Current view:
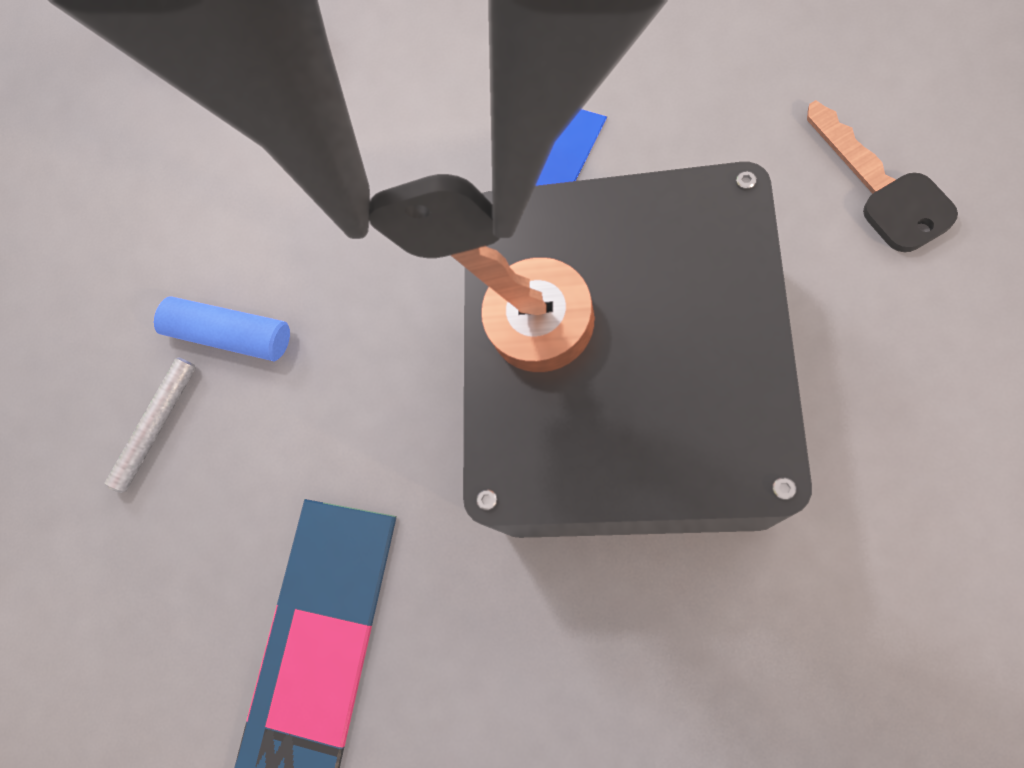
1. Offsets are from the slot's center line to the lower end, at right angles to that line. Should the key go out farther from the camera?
Yes

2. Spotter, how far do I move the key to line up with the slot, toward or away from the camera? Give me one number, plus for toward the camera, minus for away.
-1 mm

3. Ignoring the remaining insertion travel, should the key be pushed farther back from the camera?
Yes.

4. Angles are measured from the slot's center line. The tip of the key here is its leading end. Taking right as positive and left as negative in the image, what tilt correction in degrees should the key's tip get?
-15°

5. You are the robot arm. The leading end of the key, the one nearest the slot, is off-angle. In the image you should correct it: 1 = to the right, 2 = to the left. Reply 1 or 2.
2

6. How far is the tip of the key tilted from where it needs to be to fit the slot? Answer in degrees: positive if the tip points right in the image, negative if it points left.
+15°

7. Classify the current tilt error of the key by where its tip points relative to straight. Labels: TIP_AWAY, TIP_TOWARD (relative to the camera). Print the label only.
TIP_TOWARD

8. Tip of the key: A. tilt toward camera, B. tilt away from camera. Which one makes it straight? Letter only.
B

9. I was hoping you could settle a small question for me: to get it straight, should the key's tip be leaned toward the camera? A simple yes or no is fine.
No

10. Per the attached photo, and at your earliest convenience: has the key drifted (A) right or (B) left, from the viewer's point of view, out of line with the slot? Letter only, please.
A

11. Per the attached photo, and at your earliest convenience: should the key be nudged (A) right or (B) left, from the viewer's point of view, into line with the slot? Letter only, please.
B
